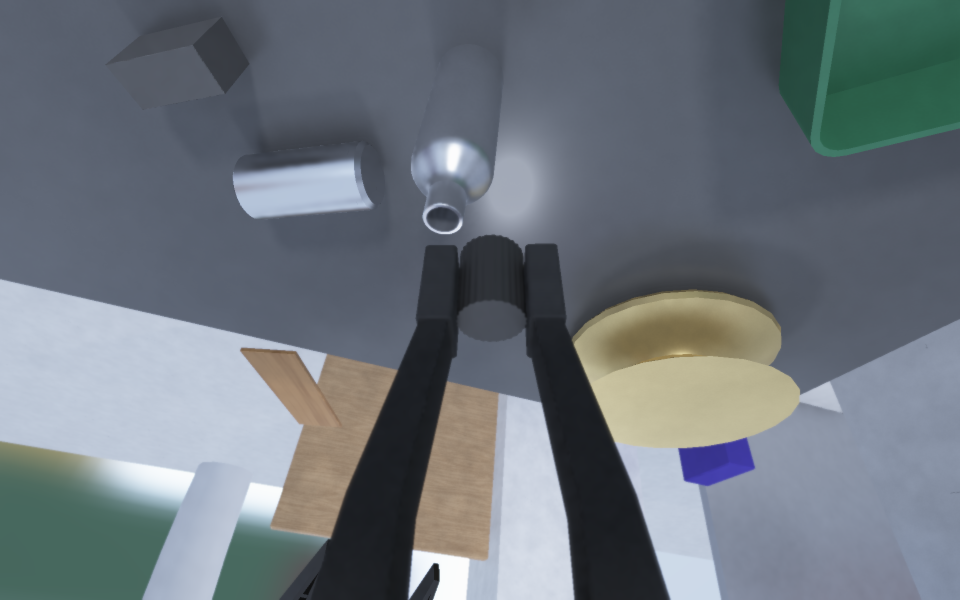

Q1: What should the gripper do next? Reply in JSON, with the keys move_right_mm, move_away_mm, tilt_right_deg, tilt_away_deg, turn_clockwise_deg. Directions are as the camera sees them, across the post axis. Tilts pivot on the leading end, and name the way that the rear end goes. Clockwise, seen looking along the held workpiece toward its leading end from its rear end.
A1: {"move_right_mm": -14.8, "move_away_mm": -4.4, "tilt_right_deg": -3, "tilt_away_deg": 2, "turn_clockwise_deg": 0}
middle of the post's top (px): (442, 220)
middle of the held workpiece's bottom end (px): (491, 257)
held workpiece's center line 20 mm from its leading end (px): (491, 315)
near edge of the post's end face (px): (443, 204)
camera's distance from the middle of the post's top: 13.0 cm
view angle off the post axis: 43 deg
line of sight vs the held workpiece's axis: 46 deg

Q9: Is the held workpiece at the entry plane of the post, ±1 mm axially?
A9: no
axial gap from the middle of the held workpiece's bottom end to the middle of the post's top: 7.2 mm
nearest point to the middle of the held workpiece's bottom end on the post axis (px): (439, 238)
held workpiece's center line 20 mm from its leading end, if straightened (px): (486, 316)
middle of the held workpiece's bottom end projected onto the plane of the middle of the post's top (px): (493, 239)
